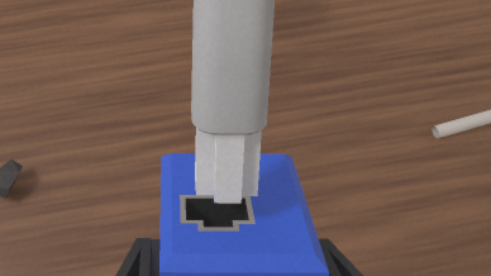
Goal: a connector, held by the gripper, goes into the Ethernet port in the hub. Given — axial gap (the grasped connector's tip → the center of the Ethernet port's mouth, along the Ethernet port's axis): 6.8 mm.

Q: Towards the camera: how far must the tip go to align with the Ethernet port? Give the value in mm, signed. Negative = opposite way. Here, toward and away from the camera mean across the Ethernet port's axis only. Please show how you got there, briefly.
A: Tip at [225, 187], Ethernet port at [216, 209]
Gap along the axis ≈ 6.8 mm
Pushed straight in, it lands at [224, 216]
Its miss has a component of 6.6 px closer to the camera
Scale that way ≈ 3.06 px/mm
Offset = 6.6 / 3.06 = 2.2 mm
Final answer: -2.2

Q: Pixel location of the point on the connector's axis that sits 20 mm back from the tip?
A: [229, 94]

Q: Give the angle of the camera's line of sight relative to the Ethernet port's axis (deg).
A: 54

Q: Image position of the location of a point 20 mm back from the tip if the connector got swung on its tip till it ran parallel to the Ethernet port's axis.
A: [229, 94]
